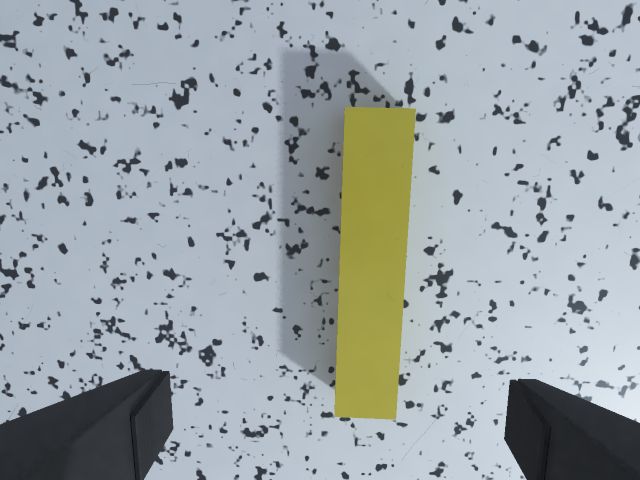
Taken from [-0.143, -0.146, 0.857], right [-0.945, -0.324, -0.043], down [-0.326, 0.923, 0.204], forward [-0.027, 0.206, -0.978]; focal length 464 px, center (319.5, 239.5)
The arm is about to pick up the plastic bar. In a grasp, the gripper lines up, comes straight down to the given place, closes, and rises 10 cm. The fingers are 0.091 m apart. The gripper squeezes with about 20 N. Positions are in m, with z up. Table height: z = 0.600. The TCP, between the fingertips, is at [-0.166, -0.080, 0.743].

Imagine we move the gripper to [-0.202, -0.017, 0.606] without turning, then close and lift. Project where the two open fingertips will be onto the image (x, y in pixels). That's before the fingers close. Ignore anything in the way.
[284, 386] and [438, 390]

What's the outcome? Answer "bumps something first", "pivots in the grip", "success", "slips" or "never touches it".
success

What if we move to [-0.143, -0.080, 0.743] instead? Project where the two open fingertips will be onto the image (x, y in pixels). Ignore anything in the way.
[92, 373] and [425, 381]

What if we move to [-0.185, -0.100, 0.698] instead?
[280, 303] and [536, 308]
